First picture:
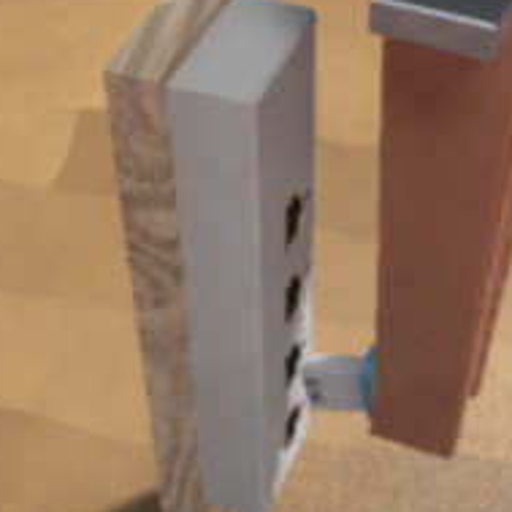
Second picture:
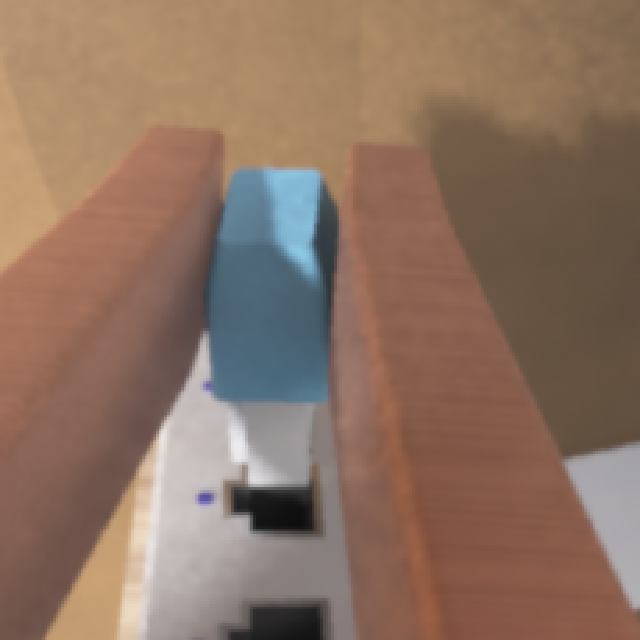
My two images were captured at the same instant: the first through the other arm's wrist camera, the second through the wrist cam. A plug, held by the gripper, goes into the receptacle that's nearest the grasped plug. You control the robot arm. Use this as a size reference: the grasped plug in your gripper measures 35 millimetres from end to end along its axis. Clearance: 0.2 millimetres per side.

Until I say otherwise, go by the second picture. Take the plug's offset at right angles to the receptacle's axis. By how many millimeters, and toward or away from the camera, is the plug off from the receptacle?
4 mm away from the camera.

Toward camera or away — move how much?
4 mm toward the camera.

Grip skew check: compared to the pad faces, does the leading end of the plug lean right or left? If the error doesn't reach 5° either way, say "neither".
neither

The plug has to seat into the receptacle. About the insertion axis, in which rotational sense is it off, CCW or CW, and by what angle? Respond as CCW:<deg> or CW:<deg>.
CW:7

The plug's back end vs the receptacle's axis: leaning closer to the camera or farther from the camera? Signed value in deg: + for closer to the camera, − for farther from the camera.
16

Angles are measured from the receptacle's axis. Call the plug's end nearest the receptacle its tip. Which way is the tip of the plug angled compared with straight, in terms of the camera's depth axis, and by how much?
Away from the camera, 16°
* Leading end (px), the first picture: (308, 382)
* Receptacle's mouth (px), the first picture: (291, 367)
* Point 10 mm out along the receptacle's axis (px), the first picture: (331, 379)
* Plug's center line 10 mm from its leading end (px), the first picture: (349, 383)
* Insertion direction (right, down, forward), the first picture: [-0.91, -0.32, 0.27]
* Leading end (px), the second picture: (284, 445)
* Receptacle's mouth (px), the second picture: (282, 499)
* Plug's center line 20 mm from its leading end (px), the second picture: (277, 316)
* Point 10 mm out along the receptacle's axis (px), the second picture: (287, 420)
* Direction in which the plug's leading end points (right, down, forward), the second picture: [-0.03, 0.86, 0.52]
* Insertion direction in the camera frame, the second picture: [-0.10, 0.96, 0.25]
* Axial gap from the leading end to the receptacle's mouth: 4 mm
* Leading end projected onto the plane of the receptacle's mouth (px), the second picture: (281, 479)
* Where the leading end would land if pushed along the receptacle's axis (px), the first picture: (291, 377)

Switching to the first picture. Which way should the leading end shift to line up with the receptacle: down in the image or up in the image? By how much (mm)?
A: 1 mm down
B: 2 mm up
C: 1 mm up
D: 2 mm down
B
